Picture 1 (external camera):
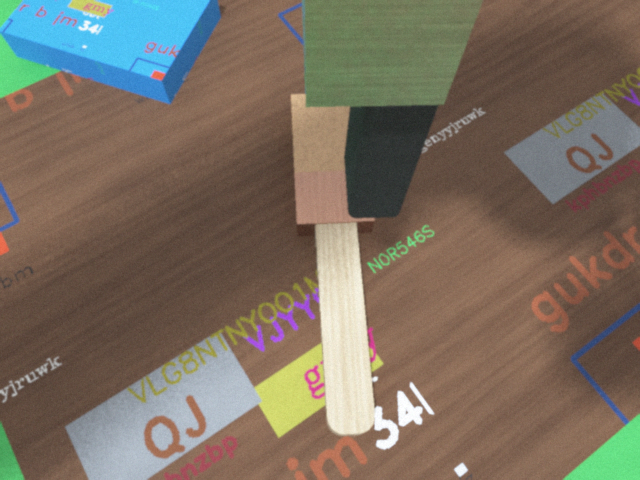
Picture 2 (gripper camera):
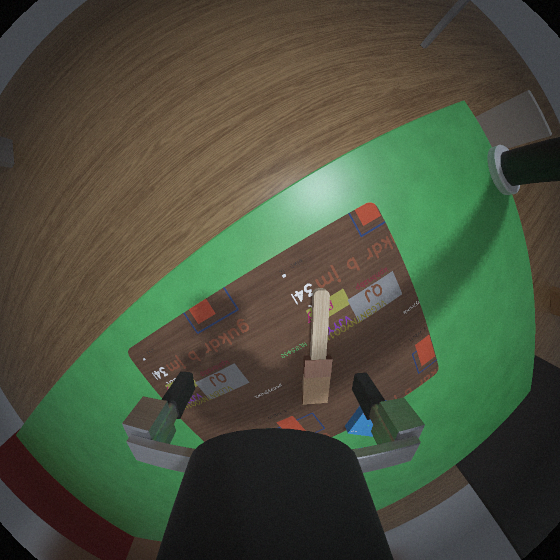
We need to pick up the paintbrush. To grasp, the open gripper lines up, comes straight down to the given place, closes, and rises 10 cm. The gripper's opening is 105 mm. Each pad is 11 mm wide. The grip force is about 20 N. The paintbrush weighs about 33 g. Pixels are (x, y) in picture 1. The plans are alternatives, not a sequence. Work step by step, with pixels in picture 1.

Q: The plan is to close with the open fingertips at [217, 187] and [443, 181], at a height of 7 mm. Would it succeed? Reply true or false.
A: Way in: clear.
The fingers overlap it by 6 mm from their tips.
Width at the pads: 34 mm
Once gripped, the pads press on it head-on.
Weight: about 33 g
Center of mass: [334, 224], 22 mm horizontally from the middle of where it's gripped
The pads can hold that.
Answer: true

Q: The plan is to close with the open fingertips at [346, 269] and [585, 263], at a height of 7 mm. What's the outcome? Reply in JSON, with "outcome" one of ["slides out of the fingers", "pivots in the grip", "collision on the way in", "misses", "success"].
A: Way in: a finger hits the paintbrush at [345, 253].
Answer: {"outcome": "collision on the way in"}

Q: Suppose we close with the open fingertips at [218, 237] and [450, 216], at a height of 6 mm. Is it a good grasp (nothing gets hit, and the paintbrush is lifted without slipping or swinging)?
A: Way in: clear.
The fingers overlap it by 7 mm from their tips.
Width at the pads: 33 mm
Once gripped, the pads press on it head-on.
Weight: about 33 g
Center of mass: [334, 224], 1 mm horizontally from the middle of where it's gripped
The pads can hold that.
Answer: Yes

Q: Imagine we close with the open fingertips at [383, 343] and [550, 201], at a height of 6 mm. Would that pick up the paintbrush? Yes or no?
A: Way in: a finger hits the paintbrush at [367, 334].
Answer: No

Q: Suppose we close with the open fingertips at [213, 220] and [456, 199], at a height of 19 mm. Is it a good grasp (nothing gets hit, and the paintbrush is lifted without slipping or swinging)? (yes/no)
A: Way in: clear.
Between the pads: nothing. They close 6 mm short of it.
Answer: no
